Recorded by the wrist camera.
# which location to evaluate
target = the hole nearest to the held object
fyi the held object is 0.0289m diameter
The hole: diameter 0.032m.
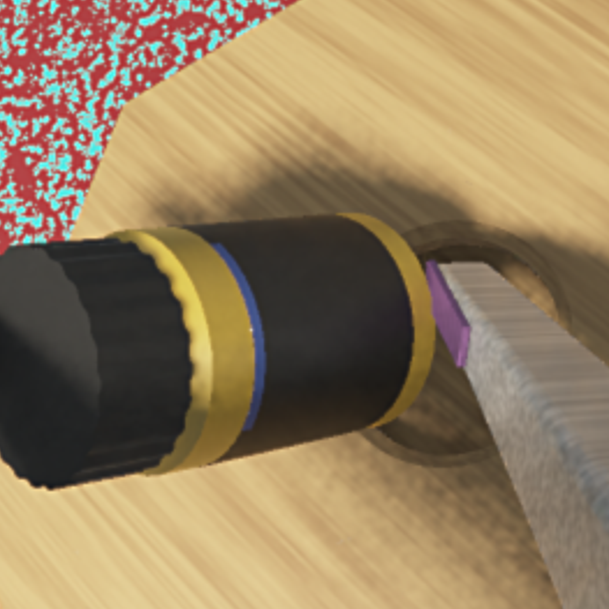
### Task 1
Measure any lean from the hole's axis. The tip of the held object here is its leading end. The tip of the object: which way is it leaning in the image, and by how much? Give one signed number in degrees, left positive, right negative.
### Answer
-30°
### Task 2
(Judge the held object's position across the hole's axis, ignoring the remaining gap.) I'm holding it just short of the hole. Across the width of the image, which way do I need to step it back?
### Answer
To the right.
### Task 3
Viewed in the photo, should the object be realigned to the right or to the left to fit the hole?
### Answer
Right
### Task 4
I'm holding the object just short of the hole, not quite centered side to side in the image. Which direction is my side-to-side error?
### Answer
Leftward.
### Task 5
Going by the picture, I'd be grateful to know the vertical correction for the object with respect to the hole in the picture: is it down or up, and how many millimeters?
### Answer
Down, 1.6 mm
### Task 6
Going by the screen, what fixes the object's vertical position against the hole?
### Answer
Bring it lower
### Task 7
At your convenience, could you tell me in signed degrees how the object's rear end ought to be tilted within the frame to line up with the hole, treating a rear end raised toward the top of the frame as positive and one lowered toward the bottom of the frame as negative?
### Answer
+14°
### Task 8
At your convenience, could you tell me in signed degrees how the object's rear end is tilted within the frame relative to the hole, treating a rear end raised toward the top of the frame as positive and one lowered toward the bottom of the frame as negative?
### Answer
-14°
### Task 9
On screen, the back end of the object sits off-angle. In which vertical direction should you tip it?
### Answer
Up
